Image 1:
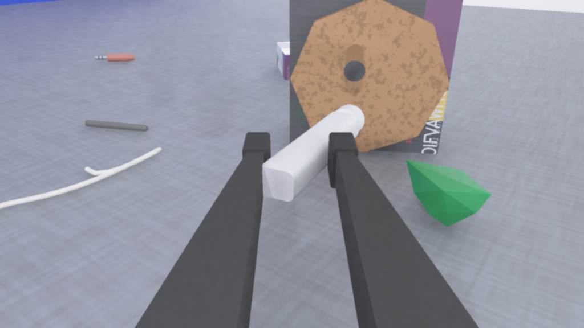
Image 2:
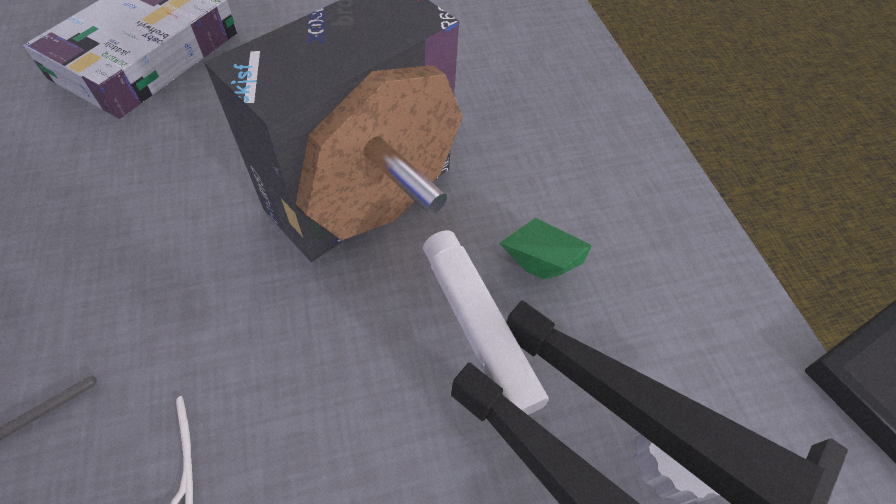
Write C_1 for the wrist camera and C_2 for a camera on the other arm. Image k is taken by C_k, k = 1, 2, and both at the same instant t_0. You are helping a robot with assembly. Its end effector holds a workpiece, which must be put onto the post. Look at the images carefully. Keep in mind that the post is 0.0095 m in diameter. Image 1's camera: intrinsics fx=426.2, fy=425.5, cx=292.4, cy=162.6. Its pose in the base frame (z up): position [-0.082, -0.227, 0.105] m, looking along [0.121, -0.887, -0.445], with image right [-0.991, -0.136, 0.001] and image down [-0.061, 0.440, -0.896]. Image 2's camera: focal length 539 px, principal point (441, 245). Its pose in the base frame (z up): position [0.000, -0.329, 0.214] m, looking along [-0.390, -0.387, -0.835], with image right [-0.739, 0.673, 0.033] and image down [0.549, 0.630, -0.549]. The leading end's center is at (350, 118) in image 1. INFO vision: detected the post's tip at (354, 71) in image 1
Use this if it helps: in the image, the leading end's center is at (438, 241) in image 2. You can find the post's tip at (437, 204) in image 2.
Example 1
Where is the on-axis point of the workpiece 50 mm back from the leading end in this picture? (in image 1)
(304, 158)
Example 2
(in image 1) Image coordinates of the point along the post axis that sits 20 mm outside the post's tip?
(354, 83)
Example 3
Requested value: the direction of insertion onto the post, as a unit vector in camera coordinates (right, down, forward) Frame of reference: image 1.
[0.14, -0.44, 0.89]
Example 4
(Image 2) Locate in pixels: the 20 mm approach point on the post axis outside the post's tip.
(475, 238)
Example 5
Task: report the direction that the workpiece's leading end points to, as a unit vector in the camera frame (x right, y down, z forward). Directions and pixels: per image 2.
[-0.41, -0.75, 0.52]
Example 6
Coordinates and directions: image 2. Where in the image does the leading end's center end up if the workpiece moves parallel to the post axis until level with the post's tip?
(435, 238)
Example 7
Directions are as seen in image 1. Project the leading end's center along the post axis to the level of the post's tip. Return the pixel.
(350, 117)
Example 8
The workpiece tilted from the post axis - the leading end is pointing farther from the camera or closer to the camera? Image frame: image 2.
farther
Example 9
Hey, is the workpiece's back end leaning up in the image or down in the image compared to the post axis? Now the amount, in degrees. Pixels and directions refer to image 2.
down, 15.5 degrees
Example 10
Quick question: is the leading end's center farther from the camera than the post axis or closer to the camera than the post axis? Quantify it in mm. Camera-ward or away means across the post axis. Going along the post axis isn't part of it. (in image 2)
farther, 19.0 mm
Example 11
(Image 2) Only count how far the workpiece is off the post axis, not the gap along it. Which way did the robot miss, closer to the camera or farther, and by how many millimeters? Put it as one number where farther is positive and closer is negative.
+19.0 mm
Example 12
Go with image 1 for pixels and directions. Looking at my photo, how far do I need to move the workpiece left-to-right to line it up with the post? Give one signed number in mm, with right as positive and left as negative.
+1.0 mm
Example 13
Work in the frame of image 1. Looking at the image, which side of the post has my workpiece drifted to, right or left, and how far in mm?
Left, 1.0 mm
